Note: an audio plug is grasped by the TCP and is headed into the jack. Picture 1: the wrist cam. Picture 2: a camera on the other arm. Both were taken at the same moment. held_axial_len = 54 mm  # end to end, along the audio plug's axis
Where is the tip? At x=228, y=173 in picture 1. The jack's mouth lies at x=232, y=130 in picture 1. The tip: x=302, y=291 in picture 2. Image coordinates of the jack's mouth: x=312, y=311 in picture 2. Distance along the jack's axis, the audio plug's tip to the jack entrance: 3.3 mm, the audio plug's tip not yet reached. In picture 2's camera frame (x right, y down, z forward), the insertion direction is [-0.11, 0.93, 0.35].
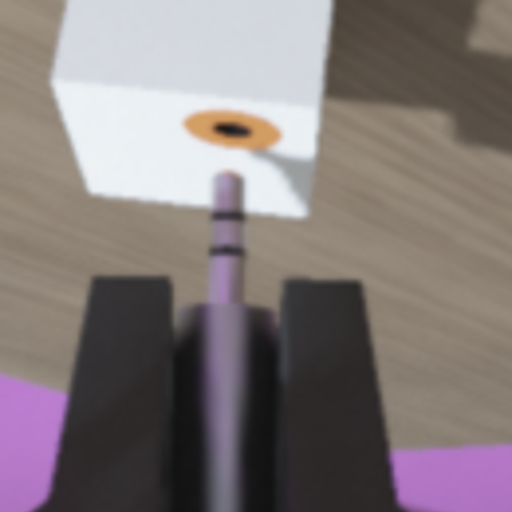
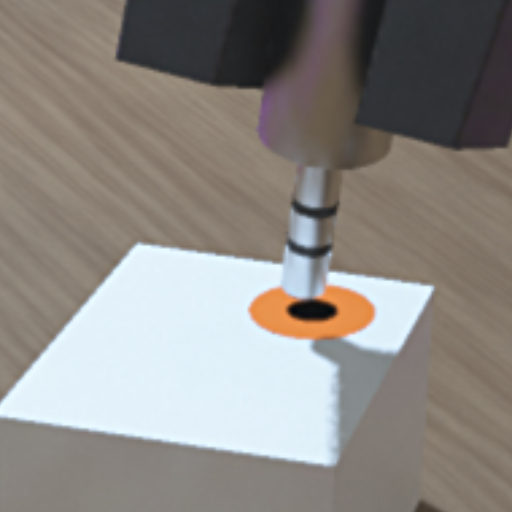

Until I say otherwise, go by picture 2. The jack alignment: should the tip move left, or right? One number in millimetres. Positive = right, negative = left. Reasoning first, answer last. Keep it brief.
Tip at x=302, y=291, jack at x=312, y=311
Gap along the axis ≈ 3.3 mm
Pushed straight in, it lands at x=300, y=329
Its miss has a component of 10.9 px left
Scale that way ≈ 12.88 px/mm
Offset = 10.9 / 12.88 = 0.8 mm
Answer: 0.8

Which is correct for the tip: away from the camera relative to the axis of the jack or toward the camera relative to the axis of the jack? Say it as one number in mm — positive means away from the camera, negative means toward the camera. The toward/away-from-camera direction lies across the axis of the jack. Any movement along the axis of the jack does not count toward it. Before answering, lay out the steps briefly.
Picture 2: tip at x=302, y=291, jack at x=312, y=311
Picture 1: tip at x=228, y=173, jack at x=232, y=130
Let g be the gap along the axis, d the offset away from picture 2's camera, and s the offset to the right in picture 2
s ≈ -0.8 mm
In picture 2 it looks 1.5 mm out along the axis: 0.89 g + 0.45 d = 1.5
In picture 1 it looks 4.3 mm out along the axis: 0.92 g - 0.36 d - 0.13 s = 4.3
Solving: g = 3.3 mm, d = -3.2 mm
Answer: -3.2

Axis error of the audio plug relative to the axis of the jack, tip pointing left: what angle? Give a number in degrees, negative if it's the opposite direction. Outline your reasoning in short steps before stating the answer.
Tip at x=302, y=291
20 mm back along its center line: x=335, y=66
If it were straight, that would be at x=313, y=51
The difference has a component of 22.8 px right
At about 13.6 px/mm, that's 22.8 / 13.6 = 1.7 mm
Its rear end leans asin(1.7 / 20) = 5° that way, so its tip points left
Answer: 5

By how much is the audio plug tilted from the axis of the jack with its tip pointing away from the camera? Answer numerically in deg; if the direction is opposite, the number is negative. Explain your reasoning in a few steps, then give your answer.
Tip at x=302, y=291
20 mm back along its center line: x=335, y=66
If it were straight, that would be at x=313, y=51
The difference has a component of 10.9 px toward the camera
At about 4.81 px/mm, that's 10.9 / 4.81 = 2.3 mm
Its rear end leans asin(2.3 / 20) = 7° that way, so its tip points away from the camera
Answer: 7
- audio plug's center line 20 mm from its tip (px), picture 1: x=225, y=374
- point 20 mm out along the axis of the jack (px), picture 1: x=204, y=327
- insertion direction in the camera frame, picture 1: [0.12, -0.95, 0.28]
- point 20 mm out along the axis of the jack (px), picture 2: x=323, y=77
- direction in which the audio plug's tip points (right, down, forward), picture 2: [-0.21, 0.88, 0.43]
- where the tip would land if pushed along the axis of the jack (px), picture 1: x=233, y=143
